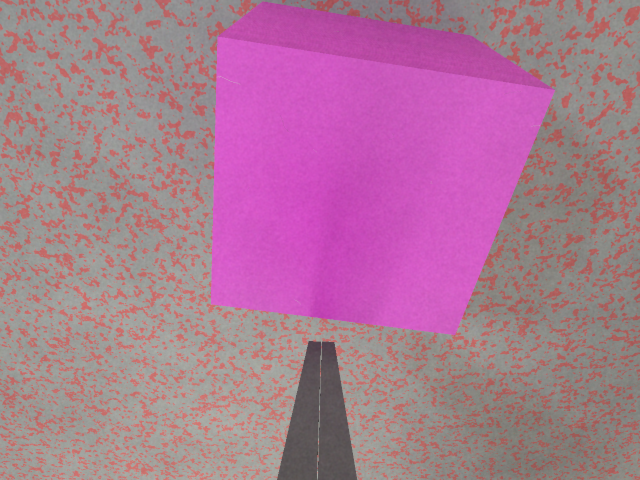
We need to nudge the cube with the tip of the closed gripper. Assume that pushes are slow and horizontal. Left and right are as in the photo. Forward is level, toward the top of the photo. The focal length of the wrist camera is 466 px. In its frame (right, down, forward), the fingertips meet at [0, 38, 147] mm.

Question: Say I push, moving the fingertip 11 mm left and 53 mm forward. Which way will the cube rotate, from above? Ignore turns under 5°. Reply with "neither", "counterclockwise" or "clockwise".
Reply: clockwise

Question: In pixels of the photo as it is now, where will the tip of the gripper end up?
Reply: [277, 211]

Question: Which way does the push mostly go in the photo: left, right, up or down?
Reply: up

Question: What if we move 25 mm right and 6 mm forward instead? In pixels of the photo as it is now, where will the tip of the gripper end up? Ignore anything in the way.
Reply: [401, 345]

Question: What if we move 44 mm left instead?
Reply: [182, 356]

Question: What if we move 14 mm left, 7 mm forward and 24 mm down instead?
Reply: [281, 292]

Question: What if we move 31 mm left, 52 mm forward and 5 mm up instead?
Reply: [194, 222]

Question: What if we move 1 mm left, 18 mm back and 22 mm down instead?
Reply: [319, 349]

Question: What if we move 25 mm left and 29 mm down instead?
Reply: [254, 298]

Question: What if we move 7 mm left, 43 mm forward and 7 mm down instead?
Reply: [296, 230]

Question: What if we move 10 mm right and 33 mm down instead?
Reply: [348, 293]
